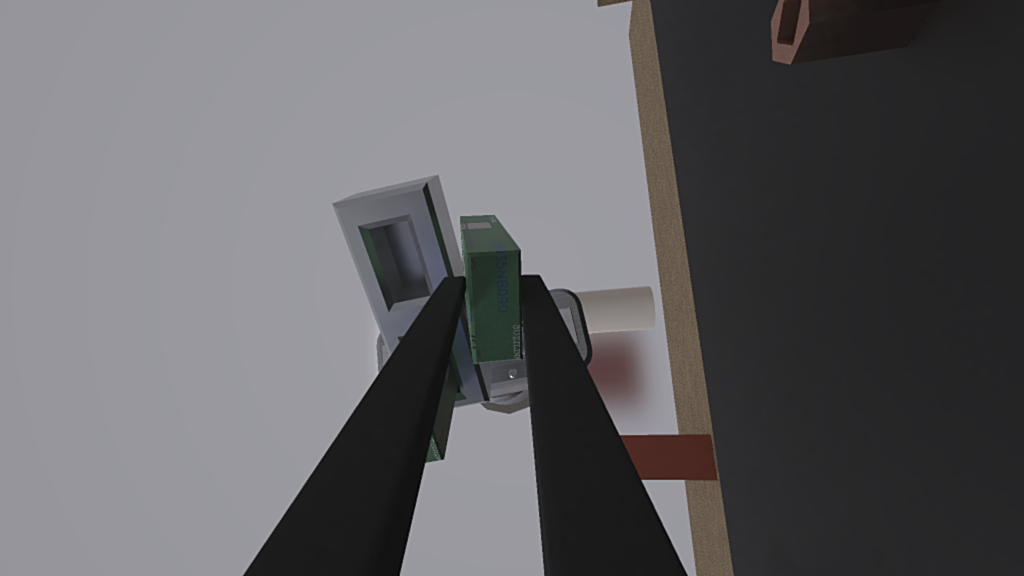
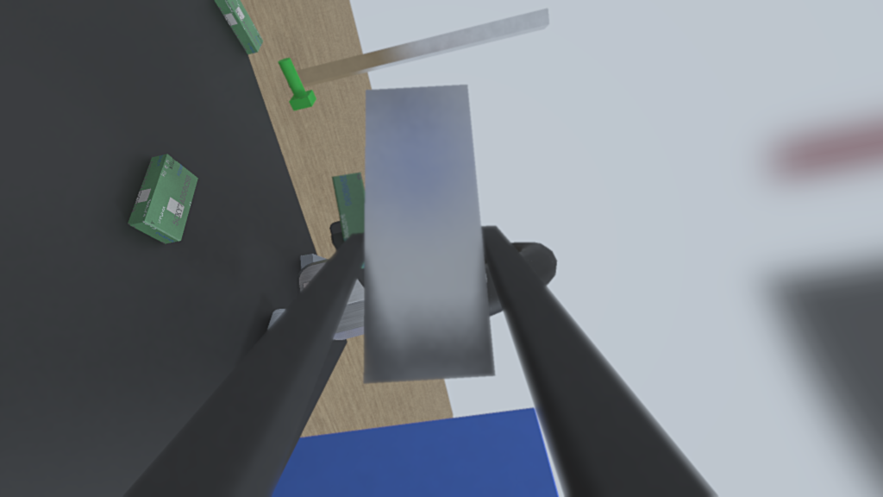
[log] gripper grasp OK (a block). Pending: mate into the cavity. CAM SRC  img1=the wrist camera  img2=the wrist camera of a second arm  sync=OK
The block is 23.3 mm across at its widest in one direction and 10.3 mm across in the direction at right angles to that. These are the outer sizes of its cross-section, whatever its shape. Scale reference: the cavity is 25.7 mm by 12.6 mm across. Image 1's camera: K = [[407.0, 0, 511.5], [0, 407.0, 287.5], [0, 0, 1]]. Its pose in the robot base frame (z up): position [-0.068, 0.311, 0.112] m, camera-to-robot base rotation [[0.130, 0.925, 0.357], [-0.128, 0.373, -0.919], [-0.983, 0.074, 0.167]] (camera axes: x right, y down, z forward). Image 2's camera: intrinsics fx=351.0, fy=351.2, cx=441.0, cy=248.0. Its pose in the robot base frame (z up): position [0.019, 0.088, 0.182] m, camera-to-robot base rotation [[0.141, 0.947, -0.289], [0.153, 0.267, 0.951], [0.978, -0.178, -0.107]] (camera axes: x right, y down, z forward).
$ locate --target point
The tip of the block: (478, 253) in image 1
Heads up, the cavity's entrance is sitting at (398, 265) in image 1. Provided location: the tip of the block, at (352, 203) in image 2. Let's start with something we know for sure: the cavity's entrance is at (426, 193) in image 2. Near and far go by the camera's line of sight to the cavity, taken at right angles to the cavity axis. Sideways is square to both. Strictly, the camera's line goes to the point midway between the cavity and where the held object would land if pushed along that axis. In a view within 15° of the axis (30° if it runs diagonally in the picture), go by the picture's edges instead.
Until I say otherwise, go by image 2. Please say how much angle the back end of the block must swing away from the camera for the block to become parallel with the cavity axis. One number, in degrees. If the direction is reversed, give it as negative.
-3

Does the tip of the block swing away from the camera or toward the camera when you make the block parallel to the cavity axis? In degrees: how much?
Away, 3°

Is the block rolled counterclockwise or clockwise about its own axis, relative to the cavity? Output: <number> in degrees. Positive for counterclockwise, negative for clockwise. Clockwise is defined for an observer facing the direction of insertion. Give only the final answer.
-11

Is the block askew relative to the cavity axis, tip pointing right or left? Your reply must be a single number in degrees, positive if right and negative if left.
+7

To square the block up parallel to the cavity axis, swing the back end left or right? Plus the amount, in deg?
Right, 7°
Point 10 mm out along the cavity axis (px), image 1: (390, 275)
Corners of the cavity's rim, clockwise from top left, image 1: (366, 230), (405, 221), (429, 298), (392, 305)
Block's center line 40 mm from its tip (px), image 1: (492, 296)
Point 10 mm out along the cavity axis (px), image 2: (428, 205)
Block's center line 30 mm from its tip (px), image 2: (360, 231)
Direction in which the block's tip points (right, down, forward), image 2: [0.13, -0.28, -0.95]
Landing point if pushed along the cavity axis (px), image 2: (350, 199)
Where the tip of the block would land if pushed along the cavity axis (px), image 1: (479, 250)

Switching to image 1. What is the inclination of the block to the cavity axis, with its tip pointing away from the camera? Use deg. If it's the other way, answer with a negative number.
+6

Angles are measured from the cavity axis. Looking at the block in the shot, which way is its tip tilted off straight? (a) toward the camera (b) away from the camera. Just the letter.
b
